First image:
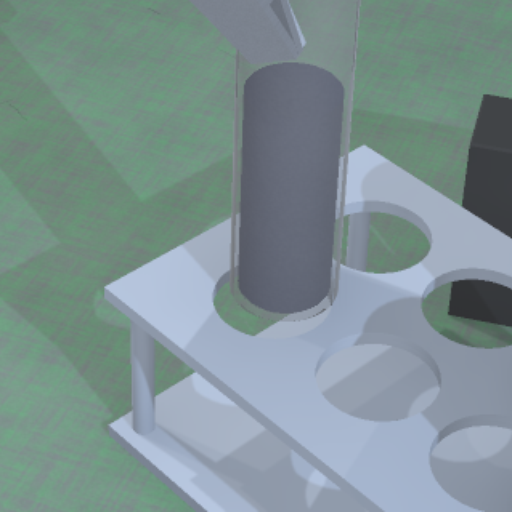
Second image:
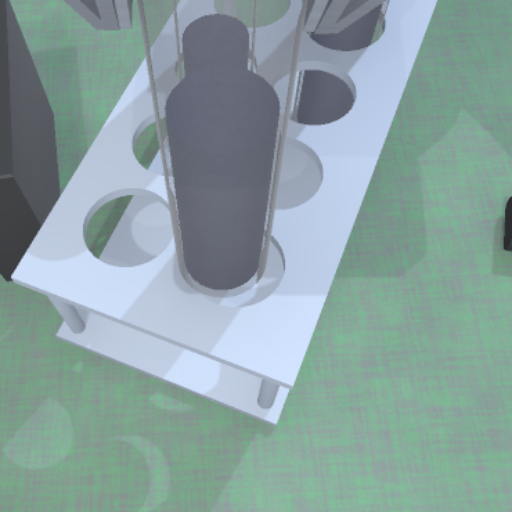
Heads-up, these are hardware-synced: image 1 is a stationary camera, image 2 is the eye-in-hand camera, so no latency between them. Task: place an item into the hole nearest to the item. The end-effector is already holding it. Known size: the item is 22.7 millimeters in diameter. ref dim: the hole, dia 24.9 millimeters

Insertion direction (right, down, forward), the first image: [-0.06, 0.81, 0.58]
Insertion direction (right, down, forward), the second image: [0.06, 0.38, 0.92]

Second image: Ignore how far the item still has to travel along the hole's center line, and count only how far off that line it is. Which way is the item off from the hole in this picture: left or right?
left

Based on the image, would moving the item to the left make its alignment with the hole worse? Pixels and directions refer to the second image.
Yes
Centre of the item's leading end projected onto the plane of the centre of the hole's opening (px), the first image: [283, 288]
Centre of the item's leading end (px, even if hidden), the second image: [222, 259]
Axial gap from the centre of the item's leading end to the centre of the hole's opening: 0.01 cm
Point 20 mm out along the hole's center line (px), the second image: [237, 217]
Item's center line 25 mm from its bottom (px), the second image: [222, 200]
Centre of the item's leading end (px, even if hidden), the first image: [283, 288]
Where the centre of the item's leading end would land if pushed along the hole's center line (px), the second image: [222, 259]
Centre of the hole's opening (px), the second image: [235, 263]
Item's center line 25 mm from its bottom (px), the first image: [288, 194]

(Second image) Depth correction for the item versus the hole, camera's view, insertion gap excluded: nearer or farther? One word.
nearer
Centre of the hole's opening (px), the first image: [272, 297]
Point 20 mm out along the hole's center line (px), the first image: [276, 222]
